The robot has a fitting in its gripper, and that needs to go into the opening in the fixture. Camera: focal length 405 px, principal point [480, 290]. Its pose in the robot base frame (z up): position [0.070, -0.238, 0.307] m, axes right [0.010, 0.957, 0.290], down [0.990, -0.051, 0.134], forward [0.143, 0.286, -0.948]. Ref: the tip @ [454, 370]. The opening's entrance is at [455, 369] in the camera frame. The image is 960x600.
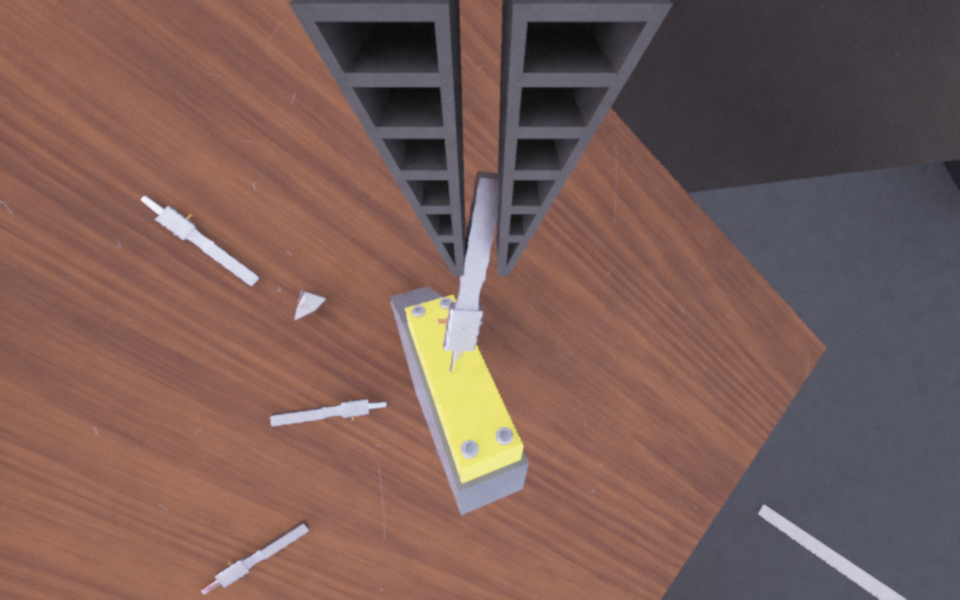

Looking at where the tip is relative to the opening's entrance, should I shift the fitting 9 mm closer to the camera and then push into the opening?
Not yet. That move goes the wrong way. Swing the fitting's rear end 11.0 degrees left and 11.6 degrees closer to the camera, pivoting on its tip. Roll it 13.8 degrees counterclockwise, as seen from its rear end. Shift the fitting 9 mm farther from the camera. Then guide it straight in.
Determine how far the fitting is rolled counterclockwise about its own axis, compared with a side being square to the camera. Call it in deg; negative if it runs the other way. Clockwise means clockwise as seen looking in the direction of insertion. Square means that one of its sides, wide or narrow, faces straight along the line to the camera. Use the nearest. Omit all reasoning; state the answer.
13.1
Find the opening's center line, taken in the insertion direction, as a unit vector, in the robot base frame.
[0.78, 0.17, -0.60]
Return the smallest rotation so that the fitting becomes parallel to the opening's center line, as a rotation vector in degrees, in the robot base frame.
[6, 10, 11]
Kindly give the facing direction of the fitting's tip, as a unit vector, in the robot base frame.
[0.88, -0.04, -0.47]
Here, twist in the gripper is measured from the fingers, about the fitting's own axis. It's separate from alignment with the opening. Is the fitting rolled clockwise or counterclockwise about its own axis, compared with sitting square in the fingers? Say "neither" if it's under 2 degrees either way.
counterclockwise
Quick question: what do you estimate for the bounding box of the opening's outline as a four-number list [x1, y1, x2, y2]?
[449, 365, 461, 373]
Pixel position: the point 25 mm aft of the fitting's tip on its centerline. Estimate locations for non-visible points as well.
[463, 321]
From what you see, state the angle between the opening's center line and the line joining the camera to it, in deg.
32.2
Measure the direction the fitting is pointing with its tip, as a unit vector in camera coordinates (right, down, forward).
[-0.17, 0.81, 0.56]
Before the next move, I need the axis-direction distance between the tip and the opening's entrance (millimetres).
14
